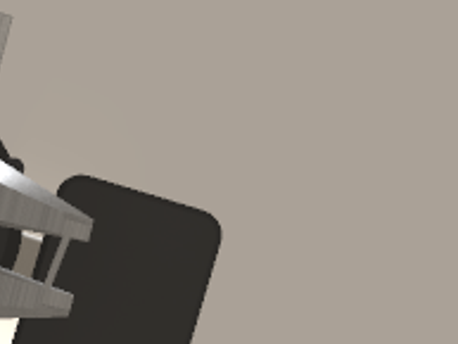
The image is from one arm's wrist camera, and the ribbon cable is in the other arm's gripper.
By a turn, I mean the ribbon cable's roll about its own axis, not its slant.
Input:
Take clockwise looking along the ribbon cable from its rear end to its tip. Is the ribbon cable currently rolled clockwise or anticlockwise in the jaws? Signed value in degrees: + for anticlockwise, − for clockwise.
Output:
7
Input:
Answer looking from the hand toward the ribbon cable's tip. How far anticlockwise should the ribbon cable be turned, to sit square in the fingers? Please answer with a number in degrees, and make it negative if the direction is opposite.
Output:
-7
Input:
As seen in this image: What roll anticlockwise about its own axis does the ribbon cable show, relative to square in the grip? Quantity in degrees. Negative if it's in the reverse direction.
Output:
-7
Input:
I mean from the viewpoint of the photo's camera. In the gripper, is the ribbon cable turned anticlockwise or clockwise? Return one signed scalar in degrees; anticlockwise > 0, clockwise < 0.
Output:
-7
